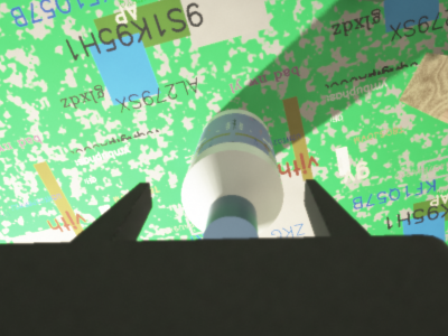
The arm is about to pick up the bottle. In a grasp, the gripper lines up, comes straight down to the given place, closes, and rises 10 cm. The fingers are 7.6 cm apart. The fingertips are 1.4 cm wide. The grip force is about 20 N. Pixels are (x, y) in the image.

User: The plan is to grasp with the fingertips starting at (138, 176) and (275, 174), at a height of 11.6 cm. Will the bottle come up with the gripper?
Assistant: No.
